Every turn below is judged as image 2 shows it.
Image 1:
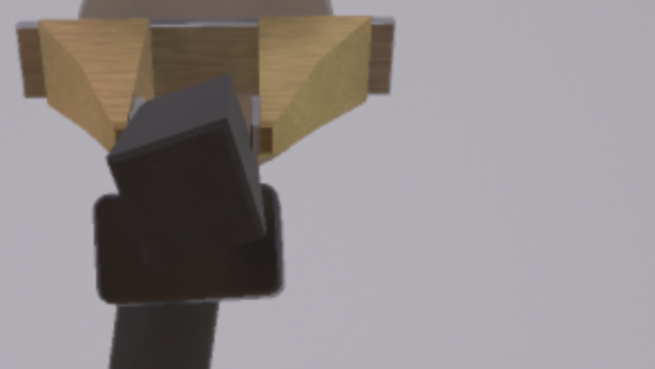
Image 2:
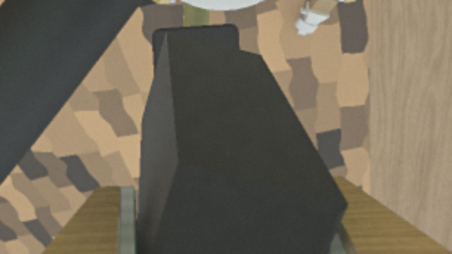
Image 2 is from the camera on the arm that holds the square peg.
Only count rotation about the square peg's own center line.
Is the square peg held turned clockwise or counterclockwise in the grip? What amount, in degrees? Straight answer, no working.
Clockwise, 18 degrees
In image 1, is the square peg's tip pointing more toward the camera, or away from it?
Toward
